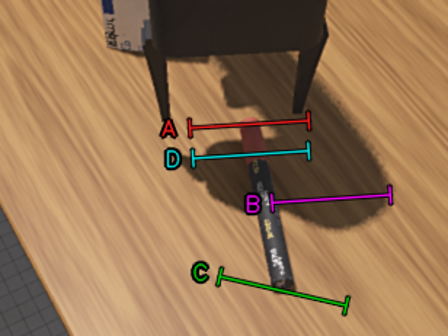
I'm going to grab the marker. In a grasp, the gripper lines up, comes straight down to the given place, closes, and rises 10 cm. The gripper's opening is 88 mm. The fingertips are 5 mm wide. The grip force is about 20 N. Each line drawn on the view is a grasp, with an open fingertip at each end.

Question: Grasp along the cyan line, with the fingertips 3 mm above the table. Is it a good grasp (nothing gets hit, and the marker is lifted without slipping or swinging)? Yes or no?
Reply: Yes
